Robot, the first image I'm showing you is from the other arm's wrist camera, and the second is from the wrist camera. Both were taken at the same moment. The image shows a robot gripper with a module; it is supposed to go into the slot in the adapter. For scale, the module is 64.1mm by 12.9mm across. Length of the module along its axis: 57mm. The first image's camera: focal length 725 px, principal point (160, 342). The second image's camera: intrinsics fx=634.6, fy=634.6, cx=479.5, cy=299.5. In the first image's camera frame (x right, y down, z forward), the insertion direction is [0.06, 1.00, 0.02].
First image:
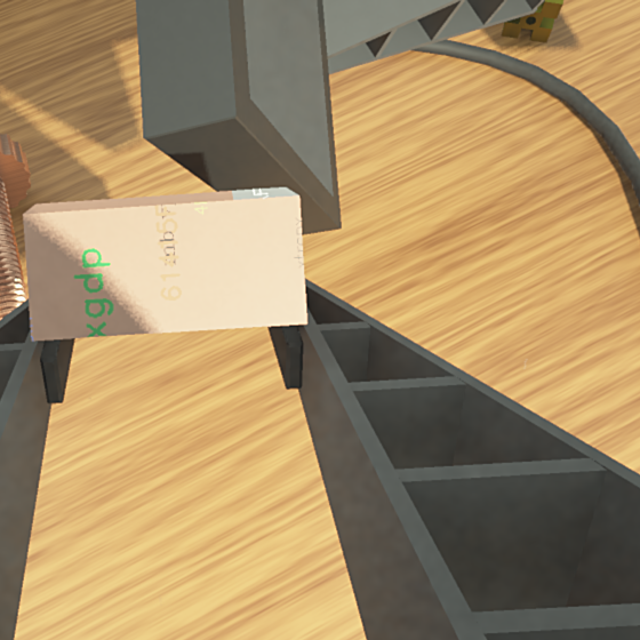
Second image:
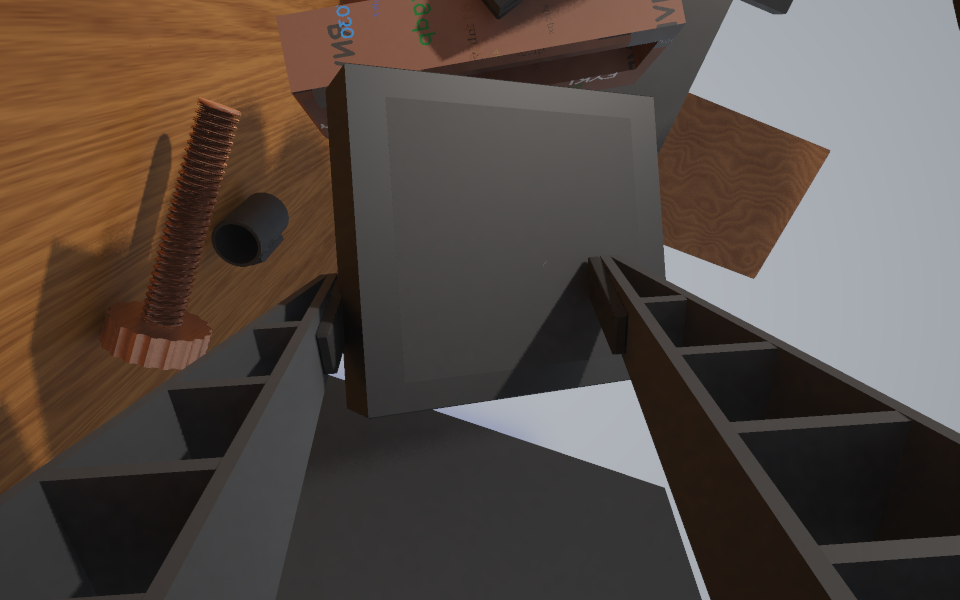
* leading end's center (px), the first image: (263, 194)
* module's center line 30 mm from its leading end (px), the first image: (251, 24)

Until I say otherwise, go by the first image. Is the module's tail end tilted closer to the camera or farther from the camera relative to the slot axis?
farther

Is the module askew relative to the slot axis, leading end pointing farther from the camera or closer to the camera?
closer
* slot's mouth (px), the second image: (493, 83)
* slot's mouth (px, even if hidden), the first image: (191, 234)

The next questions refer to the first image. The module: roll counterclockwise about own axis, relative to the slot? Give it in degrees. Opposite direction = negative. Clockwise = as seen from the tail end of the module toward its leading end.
-24
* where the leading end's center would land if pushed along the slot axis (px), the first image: (266, 229)
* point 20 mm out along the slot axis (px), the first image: (184, 114)

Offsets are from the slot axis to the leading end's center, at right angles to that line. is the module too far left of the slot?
no

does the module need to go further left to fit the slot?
yes

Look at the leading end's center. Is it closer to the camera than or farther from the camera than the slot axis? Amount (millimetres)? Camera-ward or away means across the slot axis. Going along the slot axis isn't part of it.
farther, 1.6 mm
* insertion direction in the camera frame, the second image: [-0.19, -0.98, -0.01]
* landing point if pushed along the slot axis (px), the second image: (495, 61)
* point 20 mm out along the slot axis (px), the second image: (511, 176)
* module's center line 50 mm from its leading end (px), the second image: (518, 354)
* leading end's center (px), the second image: (501, 92)
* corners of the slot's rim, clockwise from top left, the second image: (329, 99), (658, 41), (635, 69), (342, 122)
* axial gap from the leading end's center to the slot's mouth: 6.0 mm

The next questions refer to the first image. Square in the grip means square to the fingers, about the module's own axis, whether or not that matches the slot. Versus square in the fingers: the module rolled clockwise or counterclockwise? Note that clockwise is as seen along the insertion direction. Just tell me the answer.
clockwise

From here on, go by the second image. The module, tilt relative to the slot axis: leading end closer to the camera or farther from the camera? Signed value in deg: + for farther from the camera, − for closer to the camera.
1

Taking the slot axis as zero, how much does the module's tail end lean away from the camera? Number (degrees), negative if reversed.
-1
